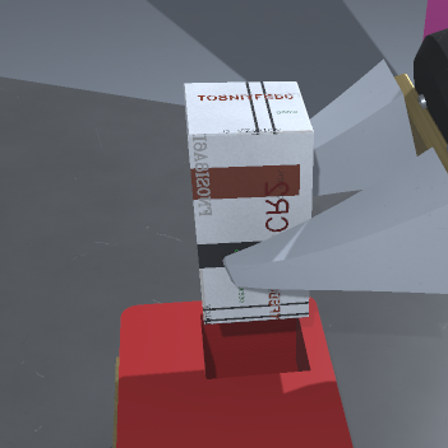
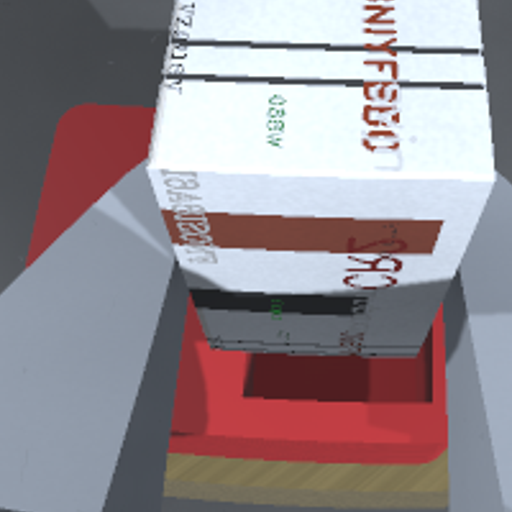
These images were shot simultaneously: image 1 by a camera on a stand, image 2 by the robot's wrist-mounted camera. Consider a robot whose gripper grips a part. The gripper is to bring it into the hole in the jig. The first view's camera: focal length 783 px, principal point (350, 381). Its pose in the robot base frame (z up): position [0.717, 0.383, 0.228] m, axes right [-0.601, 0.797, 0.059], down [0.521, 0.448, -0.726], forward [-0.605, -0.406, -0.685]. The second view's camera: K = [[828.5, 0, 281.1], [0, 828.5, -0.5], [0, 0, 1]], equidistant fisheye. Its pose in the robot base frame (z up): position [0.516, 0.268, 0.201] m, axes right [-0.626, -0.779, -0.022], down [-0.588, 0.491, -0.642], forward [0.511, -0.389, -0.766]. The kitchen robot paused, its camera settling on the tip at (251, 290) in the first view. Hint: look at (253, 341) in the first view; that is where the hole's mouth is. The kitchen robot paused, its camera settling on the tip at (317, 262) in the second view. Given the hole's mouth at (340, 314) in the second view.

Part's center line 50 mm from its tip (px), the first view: (247, 157)
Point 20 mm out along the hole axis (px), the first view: (252, 298)
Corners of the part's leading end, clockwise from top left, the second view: (231, 175), (410, 181), (413, 355), (213, 347)
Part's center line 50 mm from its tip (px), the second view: (323, 112)
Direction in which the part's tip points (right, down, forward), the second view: [0.02, 0.64, 0.77]
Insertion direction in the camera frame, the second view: [0.02, 0.64, 0.77]
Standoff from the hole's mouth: 27.6 mm
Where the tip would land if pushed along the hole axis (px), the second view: (315, 311)
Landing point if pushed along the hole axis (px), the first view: (254, 350)
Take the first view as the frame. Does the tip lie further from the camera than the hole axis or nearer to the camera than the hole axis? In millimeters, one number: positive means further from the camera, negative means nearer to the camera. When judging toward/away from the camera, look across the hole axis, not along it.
-5.3
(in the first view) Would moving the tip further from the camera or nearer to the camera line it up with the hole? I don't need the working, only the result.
Further
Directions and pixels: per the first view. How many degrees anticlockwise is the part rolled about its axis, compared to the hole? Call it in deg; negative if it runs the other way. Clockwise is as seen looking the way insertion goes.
0
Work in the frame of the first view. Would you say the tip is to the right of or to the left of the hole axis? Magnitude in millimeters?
0.0 mm
